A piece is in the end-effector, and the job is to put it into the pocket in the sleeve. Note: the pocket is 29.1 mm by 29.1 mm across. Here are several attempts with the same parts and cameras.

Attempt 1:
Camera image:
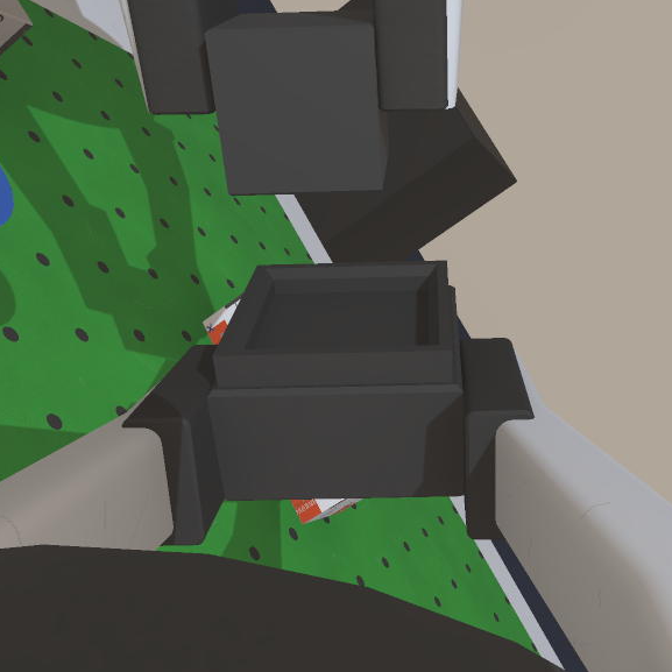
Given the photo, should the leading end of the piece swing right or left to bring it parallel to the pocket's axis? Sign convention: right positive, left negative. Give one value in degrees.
0
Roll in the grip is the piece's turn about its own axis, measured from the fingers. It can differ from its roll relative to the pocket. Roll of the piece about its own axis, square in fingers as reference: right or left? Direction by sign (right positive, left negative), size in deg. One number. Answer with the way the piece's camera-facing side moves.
3
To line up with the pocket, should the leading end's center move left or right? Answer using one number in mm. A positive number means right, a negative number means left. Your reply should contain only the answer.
3
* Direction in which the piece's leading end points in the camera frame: [0.03, 0.89, 0.46]

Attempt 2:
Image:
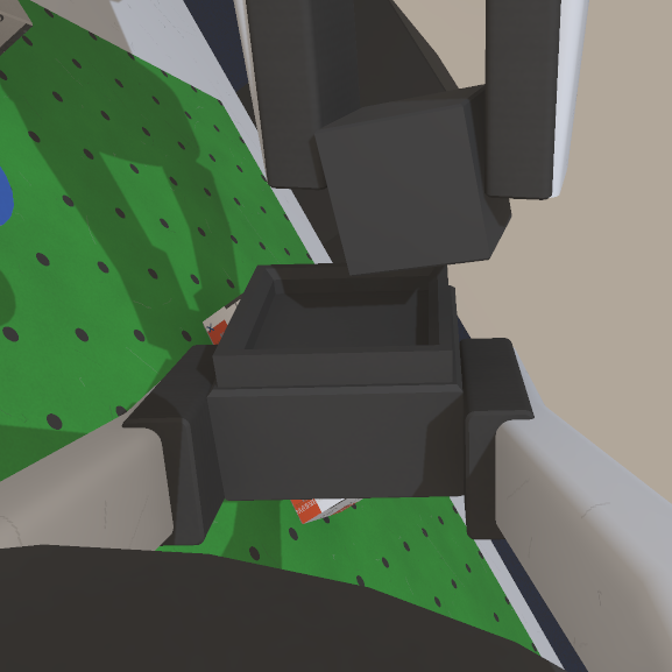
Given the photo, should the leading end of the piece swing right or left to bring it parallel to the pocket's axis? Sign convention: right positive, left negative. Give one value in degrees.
-10
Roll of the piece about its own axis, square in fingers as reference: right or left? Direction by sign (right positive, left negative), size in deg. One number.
0
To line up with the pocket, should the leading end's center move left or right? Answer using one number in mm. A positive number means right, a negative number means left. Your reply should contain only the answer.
-16
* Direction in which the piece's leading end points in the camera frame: [0.20, 0.91, 0.37]

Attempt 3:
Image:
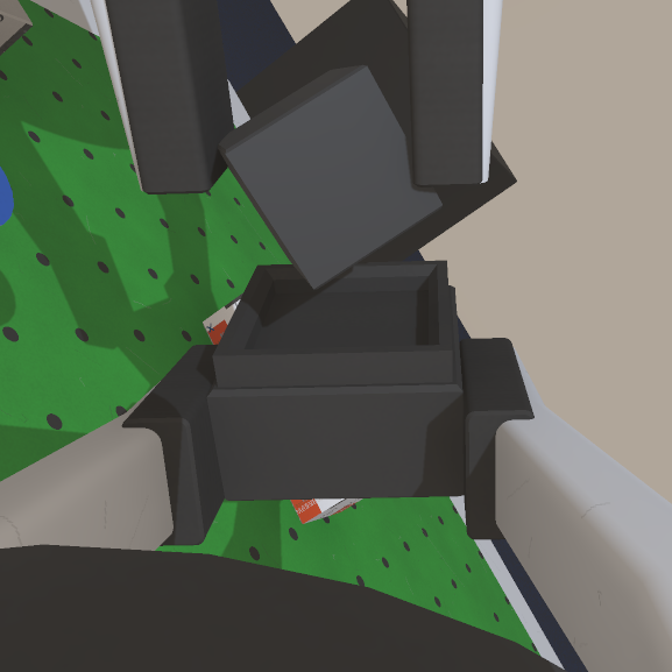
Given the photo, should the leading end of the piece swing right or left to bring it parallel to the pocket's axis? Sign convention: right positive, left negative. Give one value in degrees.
-26
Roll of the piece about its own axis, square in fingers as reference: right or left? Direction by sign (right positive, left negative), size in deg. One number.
21
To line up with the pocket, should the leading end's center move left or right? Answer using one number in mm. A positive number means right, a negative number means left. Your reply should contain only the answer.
-4
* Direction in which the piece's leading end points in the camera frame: [0.47, 0.78, 0.40]

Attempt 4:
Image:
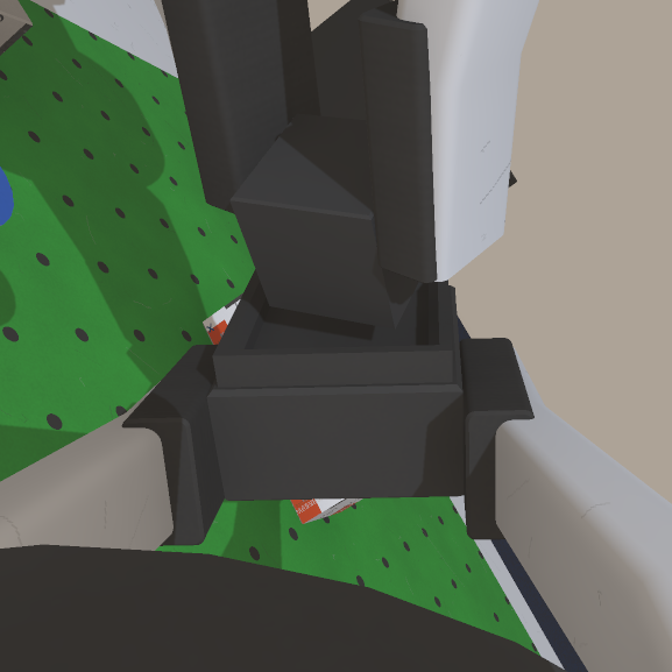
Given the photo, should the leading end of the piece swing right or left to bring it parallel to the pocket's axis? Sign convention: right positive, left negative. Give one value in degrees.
-8
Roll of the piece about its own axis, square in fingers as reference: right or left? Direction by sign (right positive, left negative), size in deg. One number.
15
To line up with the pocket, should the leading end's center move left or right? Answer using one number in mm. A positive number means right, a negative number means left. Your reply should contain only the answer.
-3
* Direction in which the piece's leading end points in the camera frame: [0.12, 0.66, 0.74]

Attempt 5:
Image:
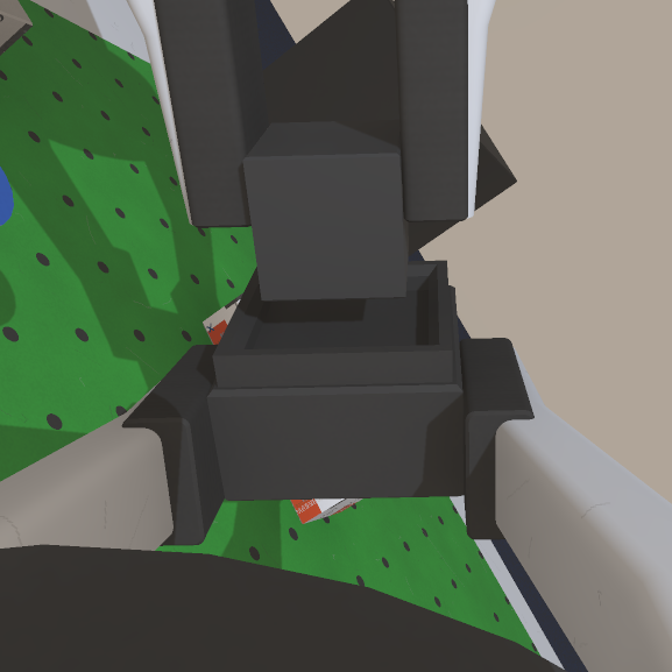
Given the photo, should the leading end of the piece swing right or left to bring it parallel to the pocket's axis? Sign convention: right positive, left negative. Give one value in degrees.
0
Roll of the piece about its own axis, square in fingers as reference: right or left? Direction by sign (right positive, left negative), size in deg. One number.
0
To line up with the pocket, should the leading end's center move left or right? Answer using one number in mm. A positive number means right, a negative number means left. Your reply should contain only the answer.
0
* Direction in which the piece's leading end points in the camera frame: [0.03, 0.88, 0.47]

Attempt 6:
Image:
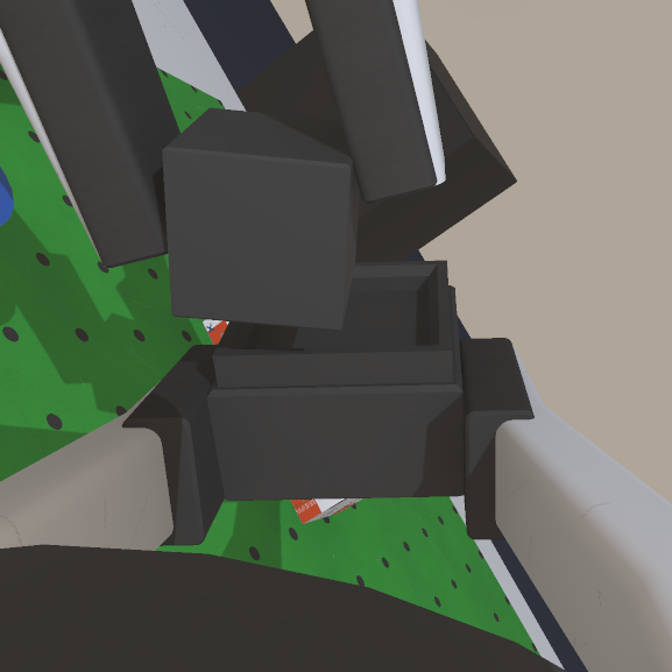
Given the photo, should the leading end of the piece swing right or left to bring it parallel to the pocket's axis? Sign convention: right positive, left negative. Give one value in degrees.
7
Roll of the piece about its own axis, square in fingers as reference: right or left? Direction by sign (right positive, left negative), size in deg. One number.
-1
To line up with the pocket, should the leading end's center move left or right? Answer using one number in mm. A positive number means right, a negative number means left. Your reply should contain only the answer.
11
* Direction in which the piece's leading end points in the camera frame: [-0.10, 0.88, 0.47]

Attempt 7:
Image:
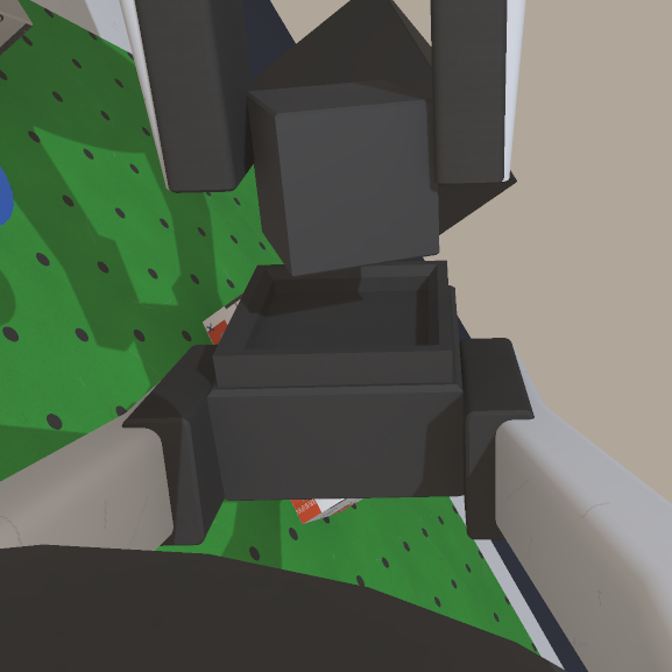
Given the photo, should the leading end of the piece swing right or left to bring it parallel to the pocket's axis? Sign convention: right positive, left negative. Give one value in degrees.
0
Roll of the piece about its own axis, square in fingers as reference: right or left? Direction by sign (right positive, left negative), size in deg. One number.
21
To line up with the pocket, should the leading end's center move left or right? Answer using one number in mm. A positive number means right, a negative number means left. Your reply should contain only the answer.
-1
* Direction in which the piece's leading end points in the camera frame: [0.03, 0.90, 0.44]

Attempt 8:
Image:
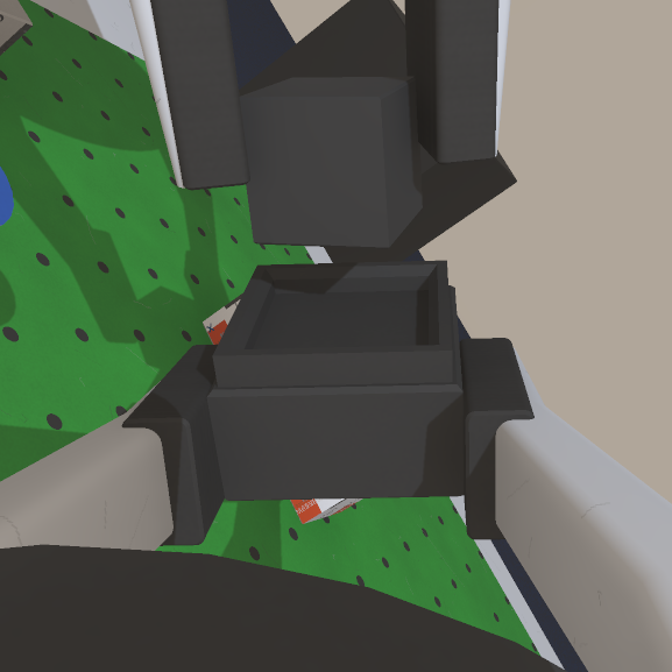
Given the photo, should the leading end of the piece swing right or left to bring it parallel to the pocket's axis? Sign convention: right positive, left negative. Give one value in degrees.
0
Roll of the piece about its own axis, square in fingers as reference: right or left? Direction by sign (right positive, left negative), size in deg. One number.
-27
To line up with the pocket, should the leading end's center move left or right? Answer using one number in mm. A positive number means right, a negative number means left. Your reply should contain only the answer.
-1
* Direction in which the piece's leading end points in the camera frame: [0.04, 0.90, 0.43]
